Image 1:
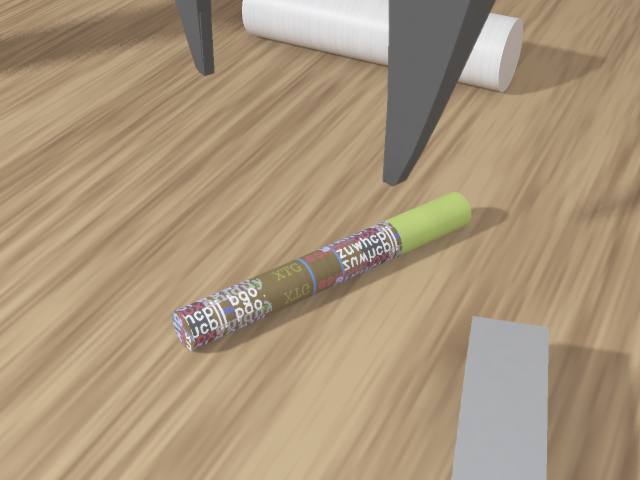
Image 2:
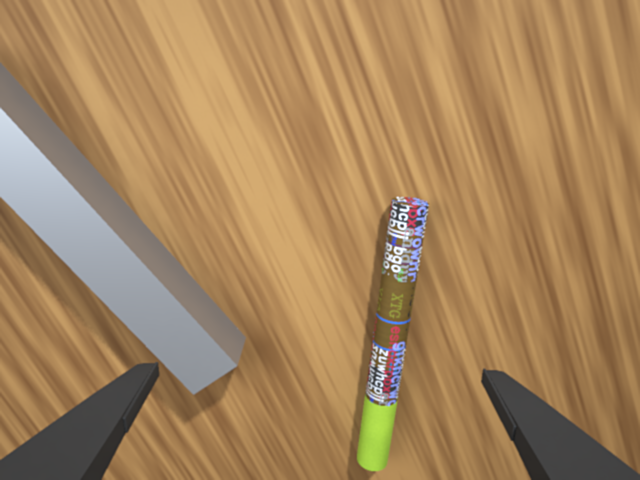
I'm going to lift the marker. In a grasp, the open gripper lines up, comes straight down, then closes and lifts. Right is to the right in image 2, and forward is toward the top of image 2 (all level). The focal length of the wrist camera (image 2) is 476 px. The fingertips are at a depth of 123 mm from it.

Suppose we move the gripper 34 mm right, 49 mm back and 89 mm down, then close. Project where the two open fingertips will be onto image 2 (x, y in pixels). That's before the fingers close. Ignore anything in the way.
(305, 347) and (483, 351)

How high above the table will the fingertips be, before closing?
14 mm

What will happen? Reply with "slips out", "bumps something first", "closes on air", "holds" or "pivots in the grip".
slips out
